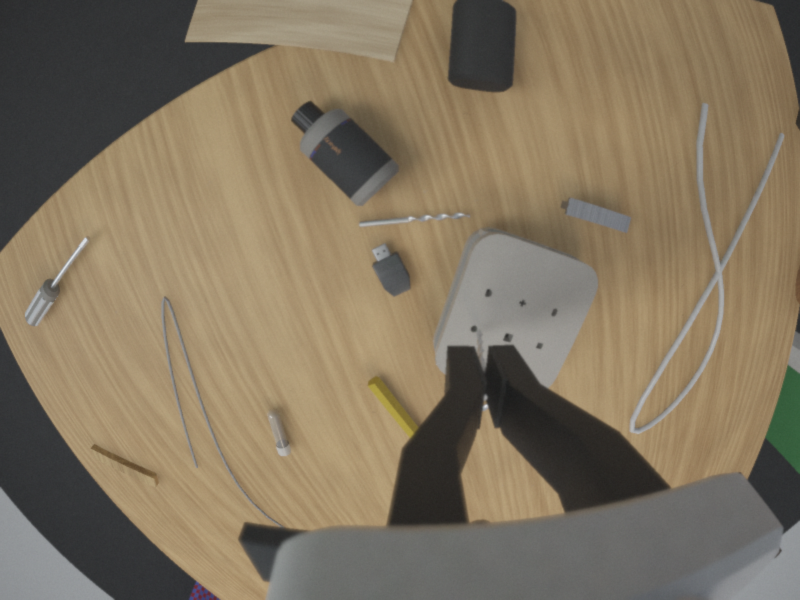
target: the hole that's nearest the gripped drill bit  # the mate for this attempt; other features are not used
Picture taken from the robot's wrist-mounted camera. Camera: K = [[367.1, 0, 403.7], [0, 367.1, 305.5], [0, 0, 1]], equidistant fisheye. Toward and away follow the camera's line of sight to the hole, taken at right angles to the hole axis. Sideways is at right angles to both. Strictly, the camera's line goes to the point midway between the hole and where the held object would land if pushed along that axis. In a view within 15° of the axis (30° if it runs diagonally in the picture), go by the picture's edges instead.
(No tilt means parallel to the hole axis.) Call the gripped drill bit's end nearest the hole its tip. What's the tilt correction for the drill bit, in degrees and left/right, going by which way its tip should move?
8.2° left

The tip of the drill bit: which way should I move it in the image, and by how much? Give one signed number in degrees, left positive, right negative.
8.2°

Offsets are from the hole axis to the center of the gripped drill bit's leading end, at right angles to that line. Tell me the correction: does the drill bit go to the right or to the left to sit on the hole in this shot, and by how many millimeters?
To the left, 2 millimeters

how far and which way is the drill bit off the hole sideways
2 mm right

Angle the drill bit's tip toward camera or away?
toward

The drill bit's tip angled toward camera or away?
away

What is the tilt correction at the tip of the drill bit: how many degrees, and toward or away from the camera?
3.9° toward the camera

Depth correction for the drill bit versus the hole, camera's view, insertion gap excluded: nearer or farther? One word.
nearer

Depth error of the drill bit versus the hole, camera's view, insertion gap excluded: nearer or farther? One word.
farther

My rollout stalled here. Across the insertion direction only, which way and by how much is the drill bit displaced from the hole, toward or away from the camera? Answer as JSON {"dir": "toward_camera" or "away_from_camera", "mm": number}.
{"dir": "away_from_camera", "mm": 1}
